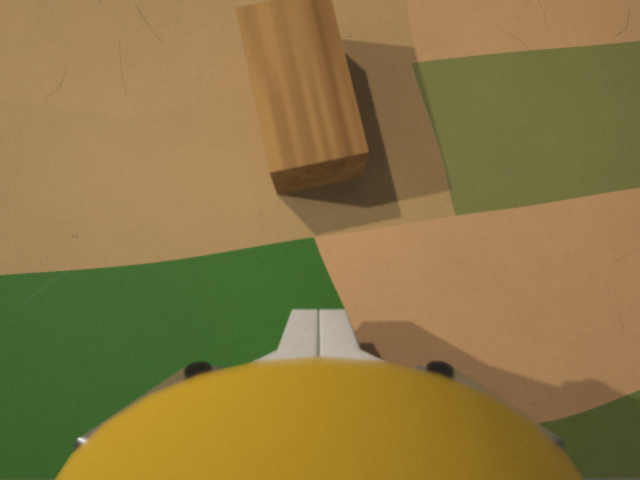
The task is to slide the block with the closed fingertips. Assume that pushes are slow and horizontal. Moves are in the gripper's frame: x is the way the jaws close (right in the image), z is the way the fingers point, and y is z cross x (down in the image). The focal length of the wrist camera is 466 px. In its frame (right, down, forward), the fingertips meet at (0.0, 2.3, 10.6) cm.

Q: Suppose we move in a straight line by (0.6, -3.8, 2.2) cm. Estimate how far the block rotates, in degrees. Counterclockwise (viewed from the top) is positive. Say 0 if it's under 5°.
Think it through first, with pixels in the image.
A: The push goes from (319, 342) to (344, 159).
In the image, it goes mostly up.
The center of mass is at (301, 97).
The push's line passes right of the center of mass.
Pushing up, right of the center of mass, turns it counterclockwise.
Answer: 9

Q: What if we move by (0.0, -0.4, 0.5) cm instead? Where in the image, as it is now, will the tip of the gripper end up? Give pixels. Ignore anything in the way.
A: (319, 315)

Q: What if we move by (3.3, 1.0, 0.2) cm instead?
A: (455, 374)

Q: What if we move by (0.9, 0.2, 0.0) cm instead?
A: (356, 350)
